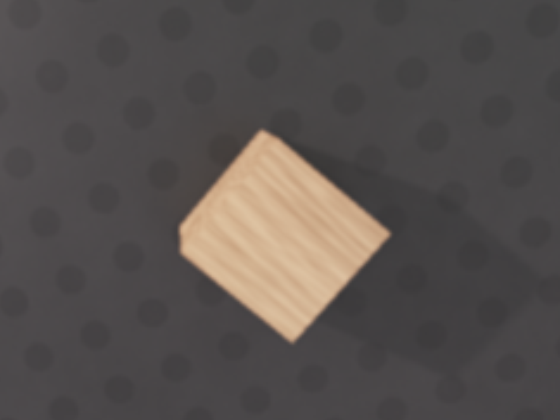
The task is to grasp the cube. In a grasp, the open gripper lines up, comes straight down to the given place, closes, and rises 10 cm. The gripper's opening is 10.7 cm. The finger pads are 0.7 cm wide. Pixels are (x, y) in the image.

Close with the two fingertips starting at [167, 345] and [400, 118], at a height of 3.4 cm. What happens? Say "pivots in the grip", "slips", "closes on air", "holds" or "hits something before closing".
holds
